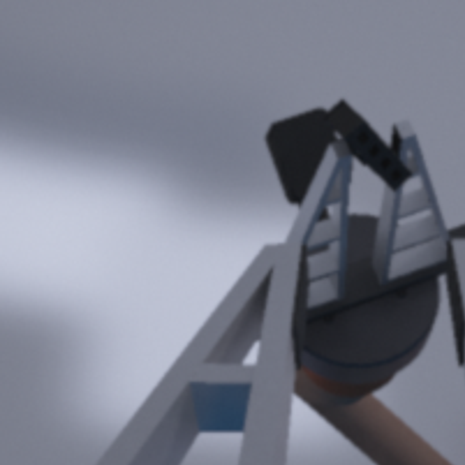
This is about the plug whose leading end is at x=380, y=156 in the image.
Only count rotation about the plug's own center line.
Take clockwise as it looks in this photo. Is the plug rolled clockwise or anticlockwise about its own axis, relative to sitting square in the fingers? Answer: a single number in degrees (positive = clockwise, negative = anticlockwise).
-28
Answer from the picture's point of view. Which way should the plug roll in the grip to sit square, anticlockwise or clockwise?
clockwise
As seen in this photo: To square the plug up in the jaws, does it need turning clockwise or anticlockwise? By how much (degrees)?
clockwise, 28°
